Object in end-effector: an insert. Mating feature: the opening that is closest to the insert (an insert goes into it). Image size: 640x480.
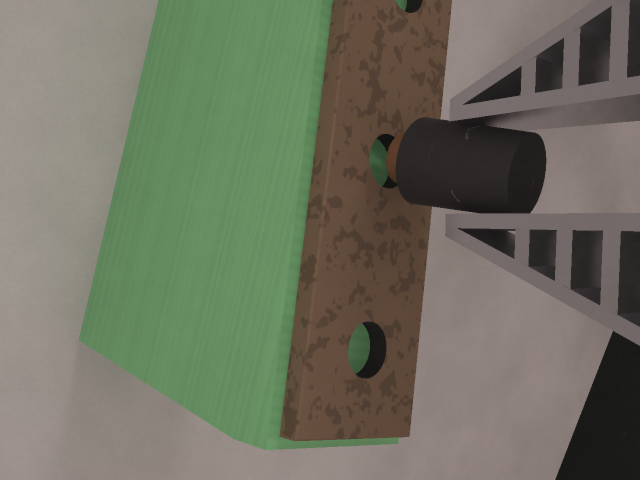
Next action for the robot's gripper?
Tilt the insert's rear end 13° up in the image and 4° towards the camera, pivoting on its tip. Move the insert 1.7 mm towards the camera. Then slide it straight in.
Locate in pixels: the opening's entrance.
[388, 161]
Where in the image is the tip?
[400, 158]
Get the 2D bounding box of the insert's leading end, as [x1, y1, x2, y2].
[386, 134, 413, 181]
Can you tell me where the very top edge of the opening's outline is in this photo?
[384, 133]
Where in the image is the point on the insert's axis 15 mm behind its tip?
[460, 166]
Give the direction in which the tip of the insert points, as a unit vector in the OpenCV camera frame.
[-0.75, -0.19, 0.63]
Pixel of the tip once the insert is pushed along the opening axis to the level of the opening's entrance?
[393, 159]
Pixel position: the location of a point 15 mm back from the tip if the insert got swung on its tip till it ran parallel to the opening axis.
[457, 150]
